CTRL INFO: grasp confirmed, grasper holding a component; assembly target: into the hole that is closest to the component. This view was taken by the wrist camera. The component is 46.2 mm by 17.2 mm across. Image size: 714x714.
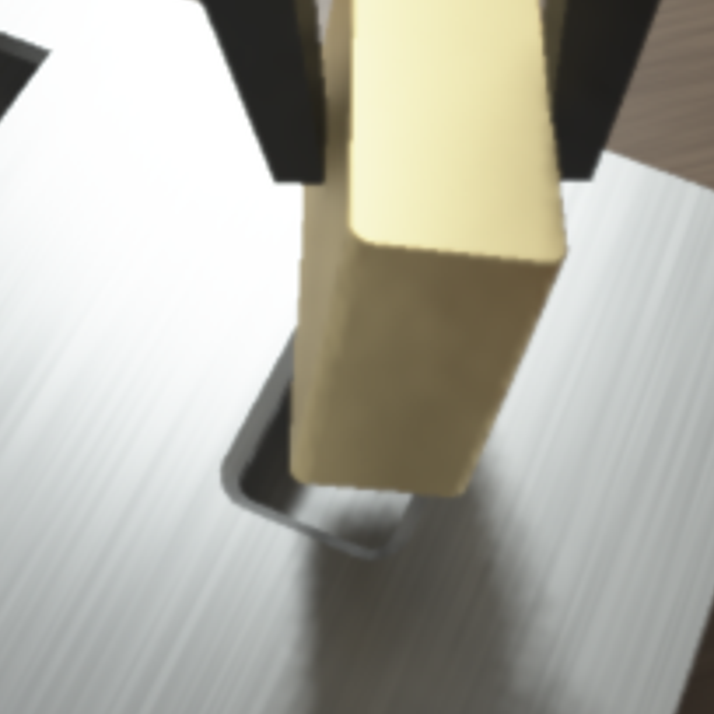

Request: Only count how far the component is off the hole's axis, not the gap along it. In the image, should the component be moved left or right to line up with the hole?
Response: Right

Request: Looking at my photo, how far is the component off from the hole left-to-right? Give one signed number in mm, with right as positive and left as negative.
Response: -1.8 mm

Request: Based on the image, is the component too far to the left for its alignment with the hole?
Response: Yes

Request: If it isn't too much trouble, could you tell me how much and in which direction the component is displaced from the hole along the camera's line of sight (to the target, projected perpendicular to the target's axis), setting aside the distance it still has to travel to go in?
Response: 5.4 mm toward the camera

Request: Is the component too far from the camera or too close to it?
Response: Too close to the camera, by 5.4 mm.

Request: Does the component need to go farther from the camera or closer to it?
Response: Farther from the camera, by 5.4 mm.

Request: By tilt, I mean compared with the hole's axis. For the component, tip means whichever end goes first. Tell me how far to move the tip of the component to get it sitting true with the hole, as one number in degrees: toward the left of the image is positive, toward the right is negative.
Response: -6°

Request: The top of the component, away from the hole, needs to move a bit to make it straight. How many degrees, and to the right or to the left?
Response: 6° to the left

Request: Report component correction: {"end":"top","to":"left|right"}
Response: {"end":"top","to":"left"}

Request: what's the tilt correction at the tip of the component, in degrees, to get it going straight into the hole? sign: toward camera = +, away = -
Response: -7°

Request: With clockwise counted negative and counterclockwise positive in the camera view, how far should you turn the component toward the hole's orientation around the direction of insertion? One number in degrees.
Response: -22°
